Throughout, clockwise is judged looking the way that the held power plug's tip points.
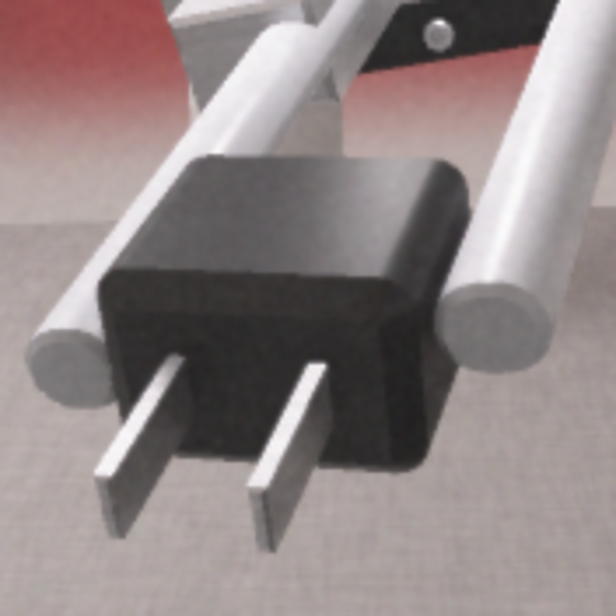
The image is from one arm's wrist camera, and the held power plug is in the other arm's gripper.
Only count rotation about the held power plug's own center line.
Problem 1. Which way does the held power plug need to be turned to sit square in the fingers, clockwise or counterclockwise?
clockwise
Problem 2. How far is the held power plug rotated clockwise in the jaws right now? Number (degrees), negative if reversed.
-10
